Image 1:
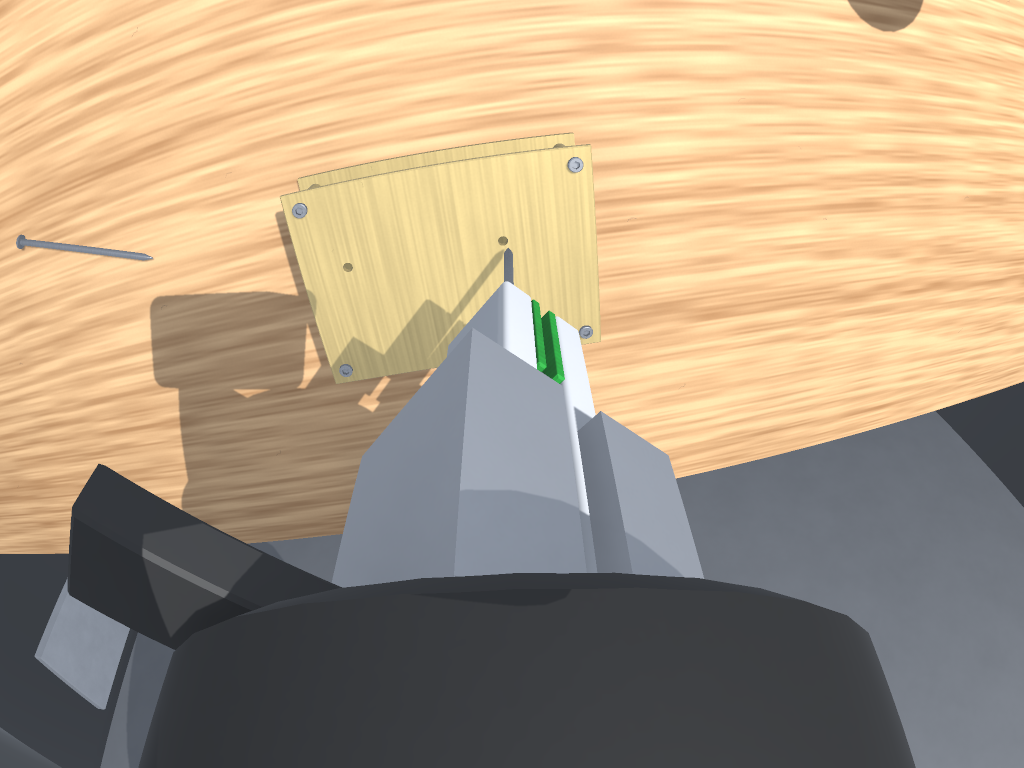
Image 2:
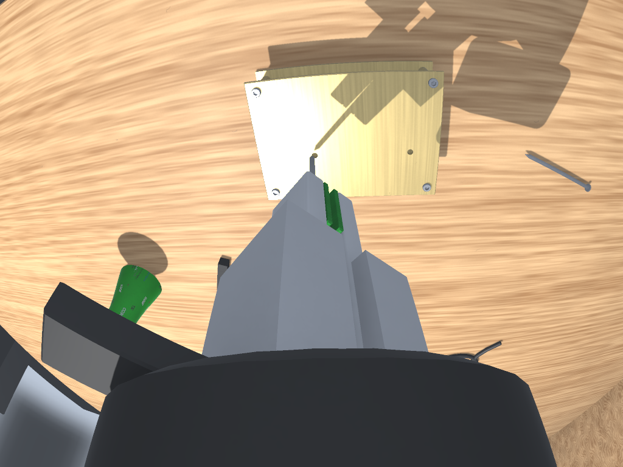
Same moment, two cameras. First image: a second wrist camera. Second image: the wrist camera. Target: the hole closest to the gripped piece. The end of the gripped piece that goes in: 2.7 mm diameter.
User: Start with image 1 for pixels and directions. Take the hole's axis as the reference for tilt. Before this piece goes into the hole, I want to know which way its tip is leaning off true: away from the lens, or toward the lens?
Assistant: Toward the lens
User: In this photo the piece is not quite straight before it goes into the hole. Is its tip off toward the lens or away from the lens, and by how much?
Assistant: Toward the lens, 3°
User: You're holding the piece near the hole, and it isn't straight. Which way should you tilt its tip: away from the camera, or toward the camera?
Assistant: away
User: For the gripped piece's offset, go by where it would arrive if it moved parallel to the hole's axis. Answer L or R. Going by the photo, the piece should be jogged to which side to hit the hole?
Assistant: L
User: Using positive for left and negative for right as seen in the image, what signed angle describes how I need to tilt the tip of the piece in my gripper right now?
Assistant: 7°
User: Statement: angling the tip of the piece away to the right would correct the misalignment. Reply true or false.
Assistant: false
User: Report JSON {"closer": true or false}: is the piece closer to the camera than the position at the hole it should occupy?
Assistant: {"closer": false}
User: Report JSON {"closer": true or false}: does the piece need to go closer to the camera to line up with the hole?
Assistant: {"closer": true}
